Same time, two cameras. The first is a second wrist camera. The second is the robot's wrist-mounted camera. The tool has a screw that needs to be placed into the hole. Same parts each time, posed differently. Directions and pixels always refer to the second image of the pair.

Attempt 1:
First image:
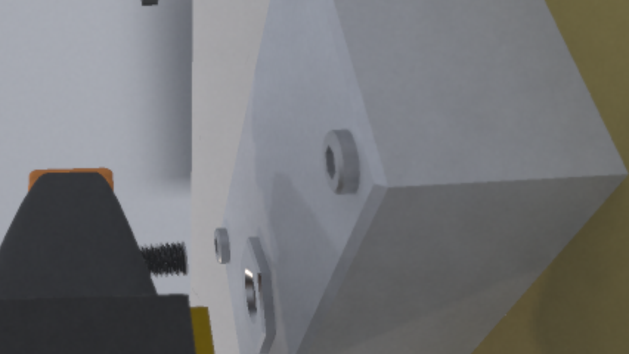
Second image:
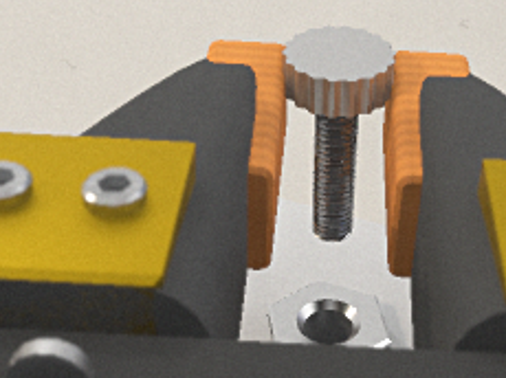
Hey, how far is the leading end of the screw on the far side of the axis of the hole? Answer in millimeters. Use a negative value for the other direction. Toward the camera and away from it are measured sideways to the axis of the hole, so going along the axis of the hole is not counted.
+7

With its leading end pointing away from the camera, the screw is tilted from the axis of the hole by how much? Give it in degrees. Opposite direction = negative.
+0.3

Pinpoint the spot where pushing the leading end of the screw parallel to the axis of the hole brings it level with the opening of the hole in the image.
x=328, y=279

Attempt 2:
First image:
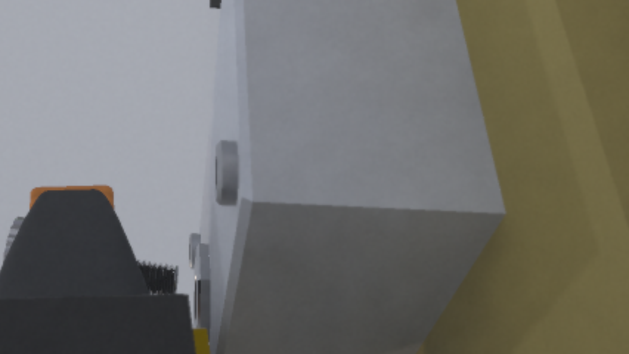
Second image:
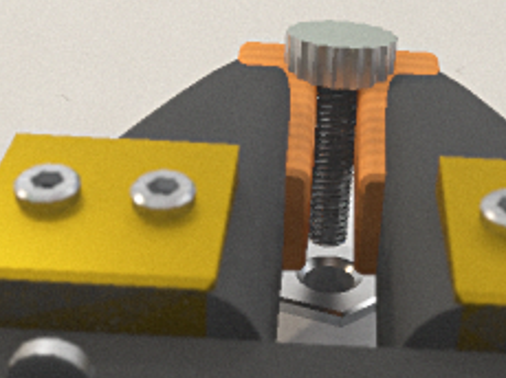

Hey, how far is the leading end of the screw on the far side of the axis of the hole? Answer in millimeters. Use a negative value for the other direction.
+3

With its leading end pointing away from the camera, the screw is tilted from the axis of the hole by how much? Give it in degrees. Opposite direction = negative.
-6.4

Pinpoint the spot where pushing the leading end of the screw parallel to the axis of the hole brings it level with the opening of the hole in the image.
x=325, y=256
